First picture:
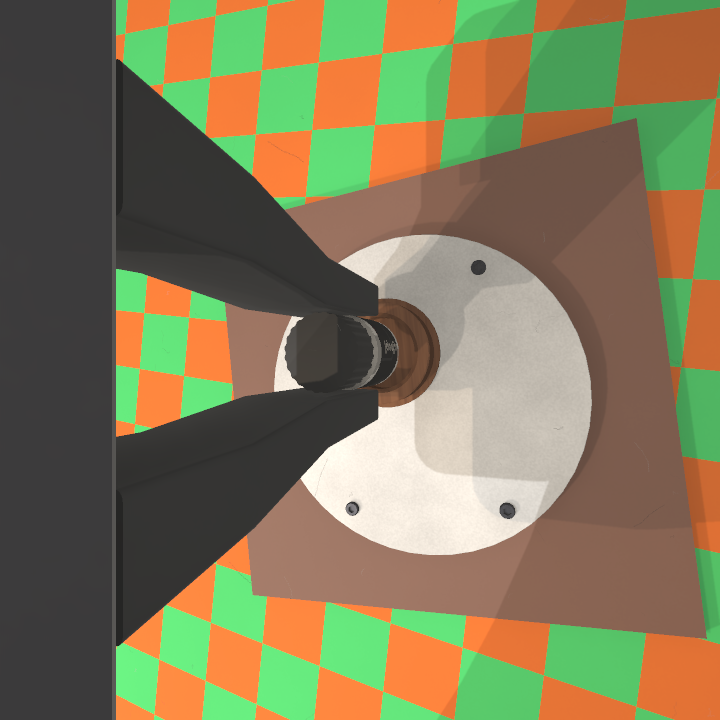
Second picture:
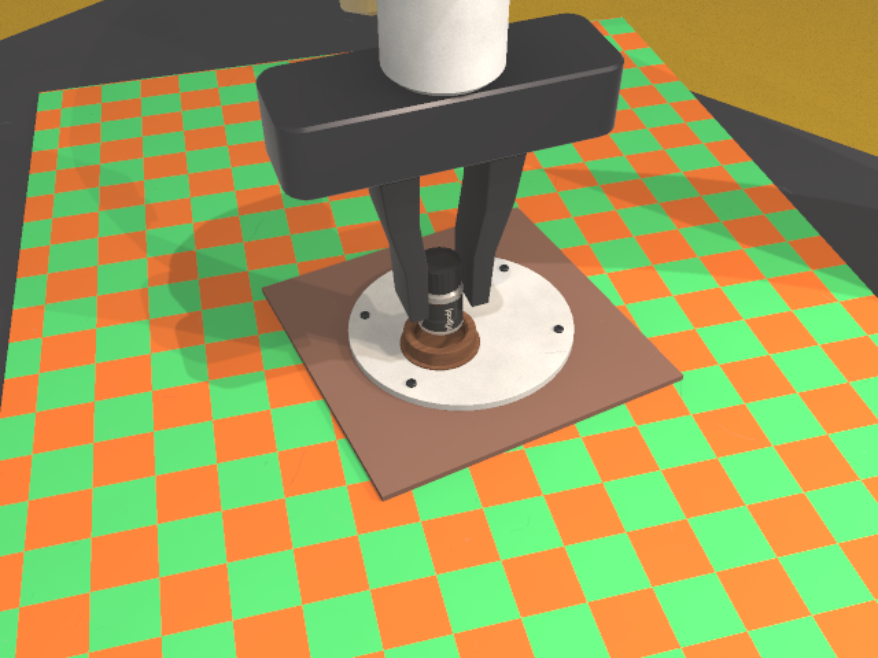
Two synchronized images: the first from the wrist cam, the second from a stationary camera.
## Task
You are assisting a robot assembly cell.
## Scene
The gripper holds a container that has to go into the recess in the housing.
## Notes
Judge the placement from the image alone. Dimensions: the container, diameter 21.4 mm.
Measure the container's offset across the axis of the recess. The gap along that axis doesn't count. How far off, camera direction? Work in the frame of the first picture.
1.6 mm too far from the camera.
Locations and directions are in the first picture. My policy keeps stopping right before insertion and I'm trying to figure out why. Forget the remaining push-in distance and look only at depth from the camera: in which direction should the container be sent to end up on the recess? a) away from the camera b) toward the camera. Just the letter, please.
b
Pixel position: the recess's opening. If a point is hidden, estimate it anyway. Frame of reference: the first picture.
x=378, y=352
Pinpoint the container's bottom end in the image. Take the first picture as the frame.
x=369, y=353
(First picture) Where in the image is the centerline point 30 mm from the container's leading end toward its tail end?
x=333, y=352
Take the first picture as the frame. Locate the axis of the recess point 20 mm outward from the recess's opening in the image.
x=358, y=352
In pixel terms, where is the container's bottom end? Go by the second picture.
x=440, y=322
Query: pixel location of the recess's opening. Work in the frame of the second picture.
x=439, y=328
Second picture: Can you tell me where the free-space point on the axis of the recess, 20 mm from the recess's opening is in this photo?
x=438, y=296
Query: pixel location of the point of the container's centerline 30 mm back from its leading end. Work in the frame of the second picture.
x=439, y=274
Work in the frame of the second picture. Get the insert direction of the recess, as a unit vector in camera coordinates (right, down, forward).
[0.02, 0.74, 0.67]
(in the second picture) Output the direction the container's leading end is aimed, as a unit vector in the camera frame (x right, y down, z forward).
[0.02, 0.74, 0.67]
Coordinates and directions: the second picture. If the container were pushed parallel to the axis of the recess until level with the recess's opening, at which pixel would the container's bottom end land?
x=440, y=330
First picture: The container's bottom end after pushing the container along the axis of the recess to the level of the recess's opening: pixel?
x=373, y=352
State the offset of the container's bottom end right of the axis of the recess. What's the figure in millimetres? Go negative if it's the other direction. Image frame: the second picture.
0.6
